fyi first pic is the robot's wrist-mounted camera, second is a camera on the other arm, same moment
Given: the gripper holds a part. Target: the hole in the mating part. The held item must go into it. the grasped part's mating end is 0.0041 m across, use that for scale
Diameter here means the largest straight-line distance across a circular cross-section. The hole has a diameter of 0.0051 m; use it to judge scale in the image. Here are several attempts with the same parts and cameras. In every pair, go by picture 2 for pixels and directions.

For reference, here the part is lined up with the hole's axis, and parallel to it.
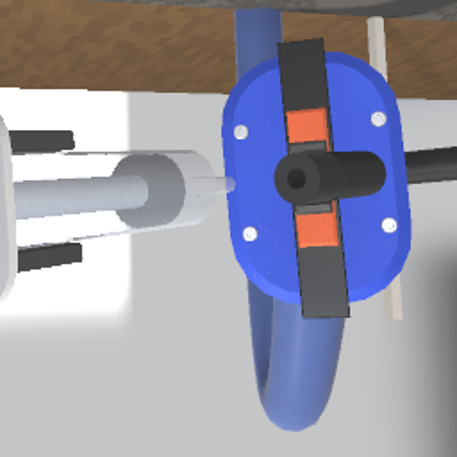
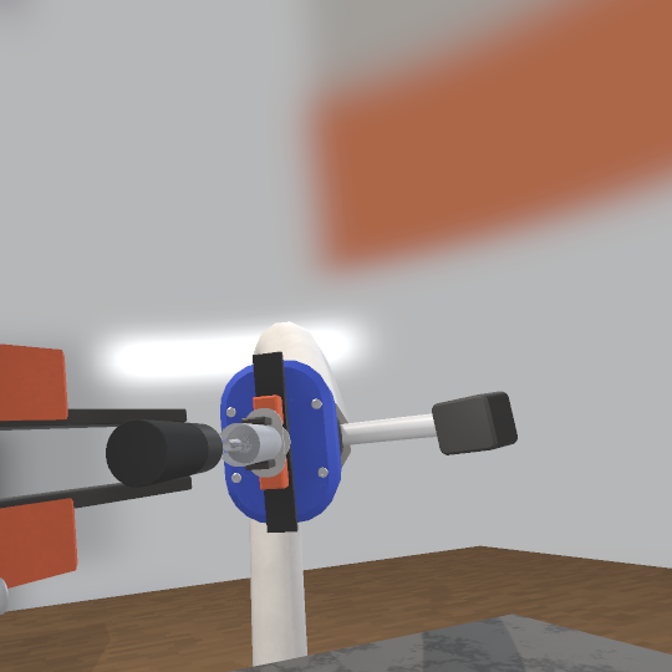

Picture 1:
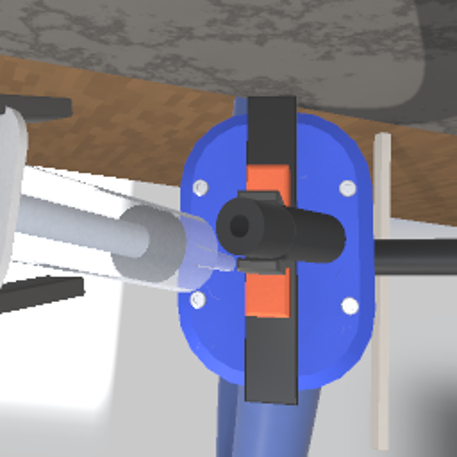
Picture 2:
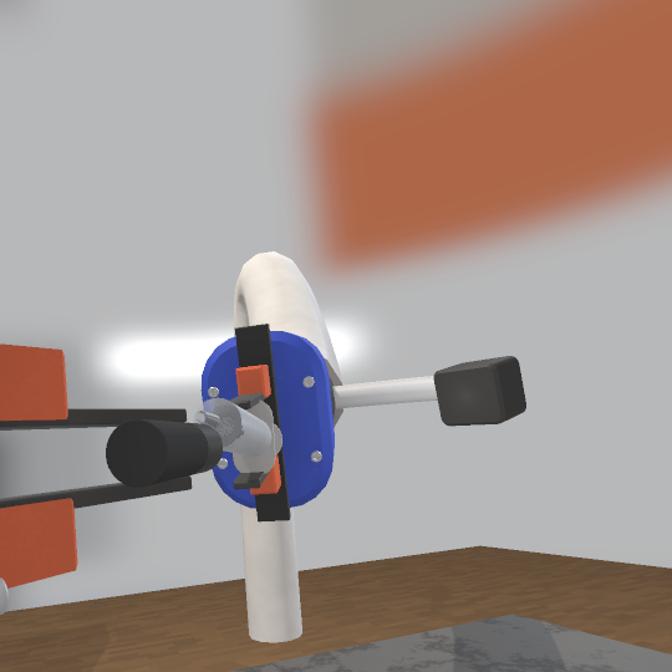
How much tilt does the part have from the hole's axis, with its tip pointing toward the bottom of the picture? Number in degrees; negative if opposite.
-5.1
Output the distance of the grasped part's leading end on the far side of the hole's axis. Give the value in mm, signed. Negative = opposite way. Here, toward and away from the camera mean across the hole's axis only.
0.8
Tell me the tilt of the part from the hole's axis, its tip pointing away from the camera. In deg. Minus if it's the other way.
0.6
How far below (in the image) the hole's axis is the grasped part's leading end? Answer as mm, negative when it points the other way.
-8.2
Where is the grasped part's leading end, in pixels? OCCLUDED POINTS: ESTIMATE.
[201, 416]
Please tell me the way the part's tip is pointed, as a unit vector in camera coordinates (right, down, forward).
[-0.25, -0.12, -0.96]

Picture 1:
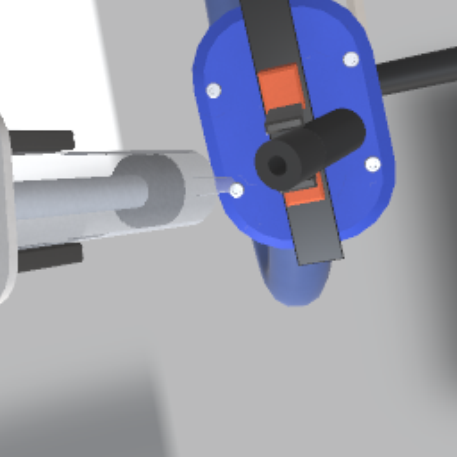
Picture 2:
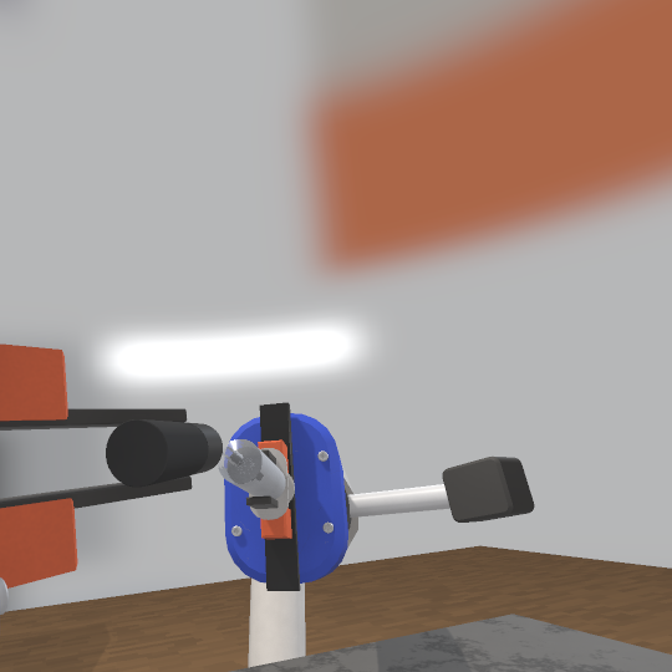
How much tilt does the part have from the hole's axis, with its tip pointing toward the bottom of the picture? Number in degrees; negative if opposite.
-13.6
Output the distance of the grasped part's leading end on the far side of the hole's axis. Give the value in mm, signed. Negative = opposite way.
-1.4
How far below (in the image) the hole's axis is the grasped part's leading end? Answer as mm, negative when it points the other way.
2.0
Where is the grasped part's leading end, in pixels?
[228, 452]
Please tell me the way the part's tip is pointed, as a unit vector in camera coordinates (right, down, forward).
[-0.25, -0.27, -0.93]

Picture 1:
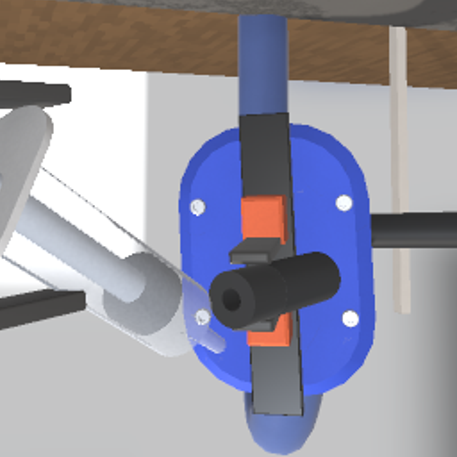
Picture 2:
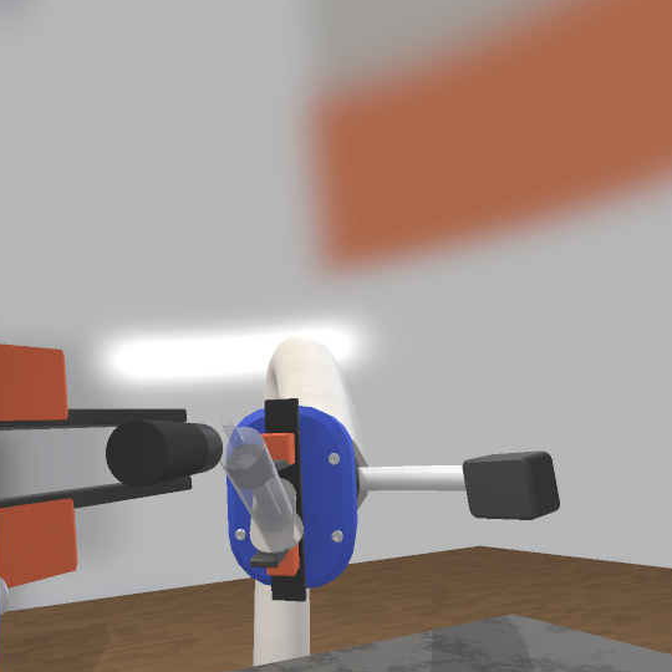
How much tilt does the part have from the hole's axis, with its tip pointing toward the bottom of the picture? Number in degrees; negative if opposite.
-31.9
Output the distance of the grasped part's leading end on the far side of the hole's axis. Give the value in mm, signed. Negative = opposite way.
-4.3
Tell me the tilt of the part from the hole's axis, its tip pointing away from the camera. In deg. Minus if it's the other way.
4.2
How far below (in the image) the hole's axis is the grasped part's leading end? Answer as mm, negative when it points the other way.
-7.3
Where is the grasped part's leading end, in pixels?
[226, 420]
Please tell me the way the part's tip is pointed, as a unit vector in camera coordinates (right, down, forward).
[-0.26, -0.56, -0.79]

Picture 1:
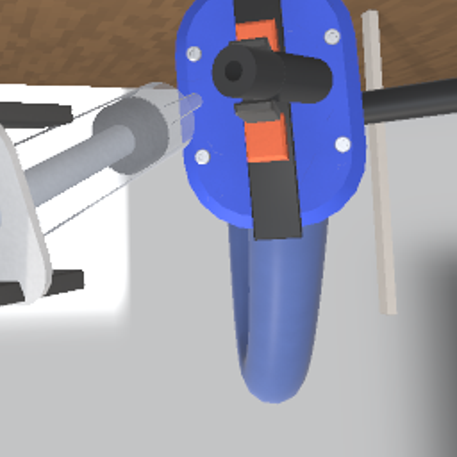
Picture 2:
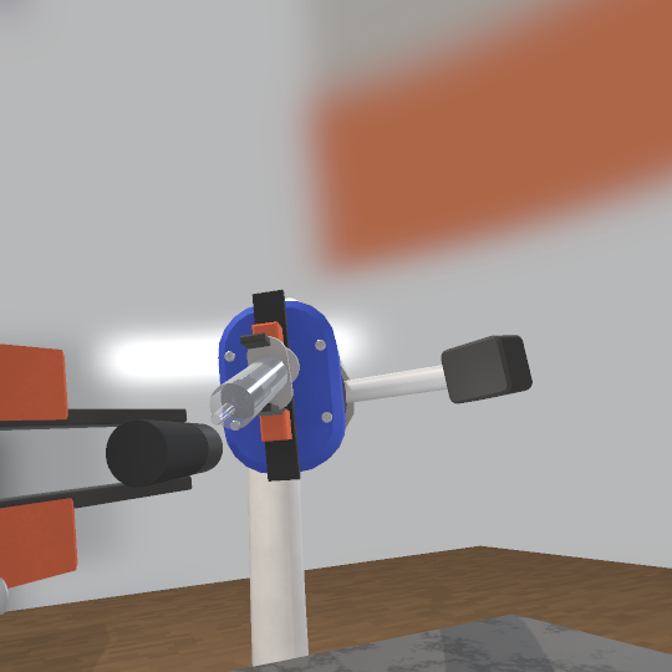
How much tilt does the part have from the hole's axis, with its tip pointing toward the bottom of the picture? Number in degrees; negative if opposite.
18.5
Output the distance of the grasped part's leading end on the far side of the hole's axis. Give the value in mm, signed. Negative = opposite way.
0.3
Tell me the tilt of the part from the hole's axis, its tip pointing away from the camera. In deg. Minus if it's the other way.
4.7
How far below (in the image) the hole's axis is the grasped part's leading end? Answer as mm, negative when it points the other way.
-7.7
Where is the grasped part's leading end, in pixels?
[215, 420]
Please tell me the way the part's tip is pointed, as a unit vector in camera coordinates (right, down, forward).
[-0.31, 0.29, -0.91]

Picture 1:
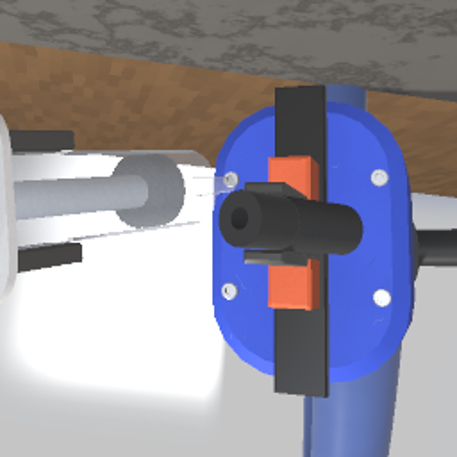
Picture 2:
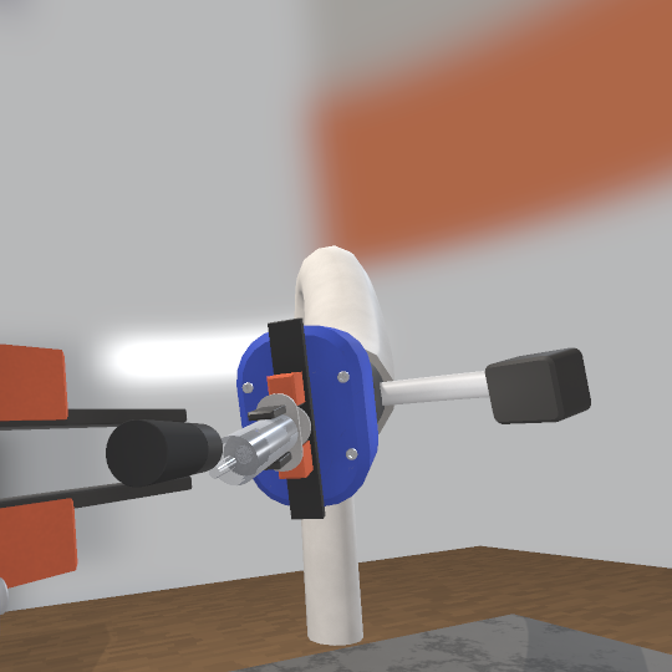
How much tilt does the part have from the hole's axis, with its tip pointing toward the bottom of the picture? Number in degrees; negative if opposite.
8.4
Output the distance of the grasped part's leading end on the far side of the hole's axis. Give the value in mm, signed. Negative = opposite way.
-1.3
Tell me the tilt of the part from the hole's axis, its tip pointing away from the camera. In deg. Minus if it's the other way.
8.5
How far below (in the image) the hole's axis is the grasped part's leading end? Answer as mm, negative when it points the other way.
7.0
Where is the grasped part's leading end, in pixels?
[214, 472]
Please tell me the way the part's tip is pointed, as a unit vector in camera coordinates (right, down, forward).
[-0.36, 0.14, -0.92]
